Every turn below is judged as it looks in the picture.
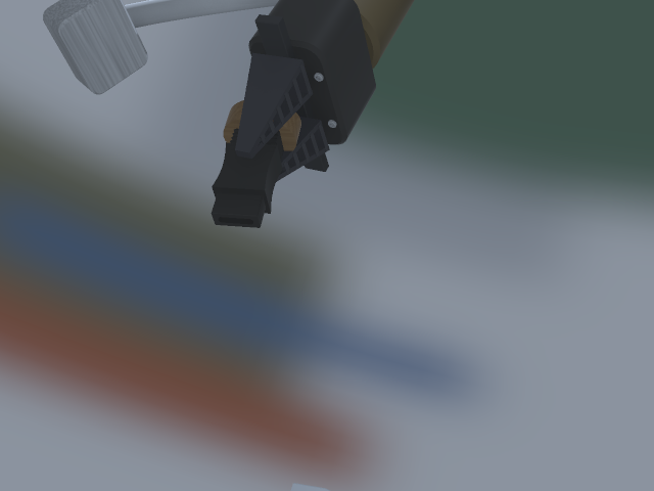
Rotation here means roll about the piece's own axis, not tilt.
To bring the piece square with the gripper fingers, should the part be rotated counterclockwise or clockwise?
counterclockwise
